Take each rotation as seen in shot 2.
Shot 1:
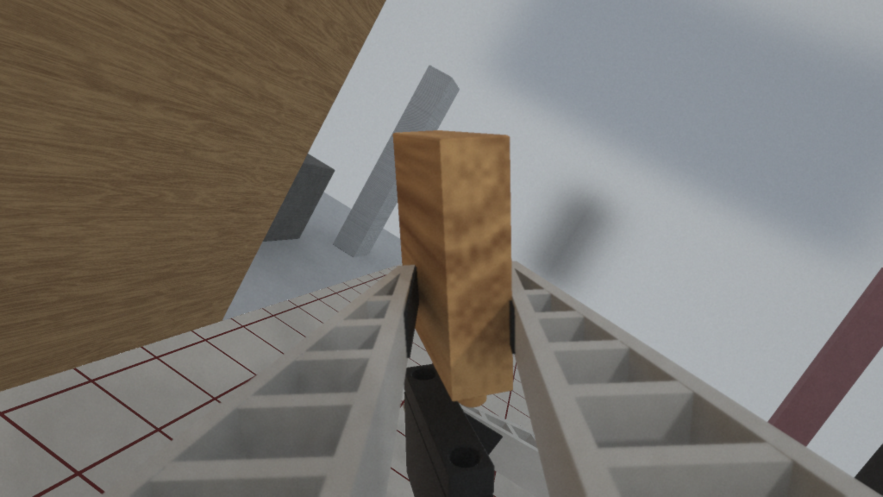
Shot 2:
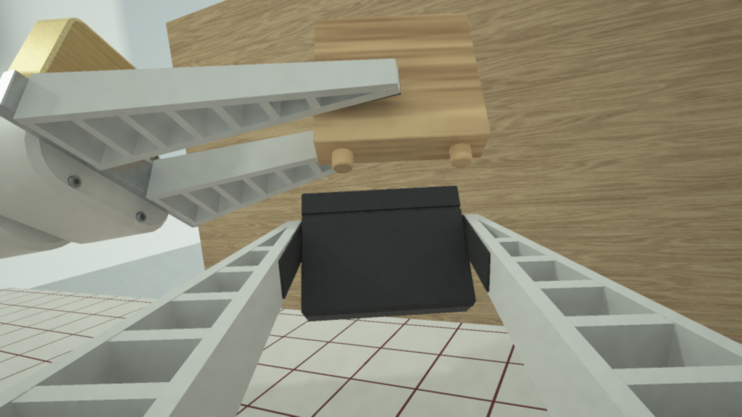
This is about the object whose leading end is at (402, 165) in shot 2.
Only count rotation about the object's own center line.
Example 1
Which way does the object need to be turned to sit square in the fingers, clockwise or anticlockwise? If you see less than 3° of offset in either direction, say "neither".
Anticlockwise

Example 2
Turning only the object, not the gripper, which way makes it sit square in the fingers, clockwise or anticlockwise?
Anticlockwise
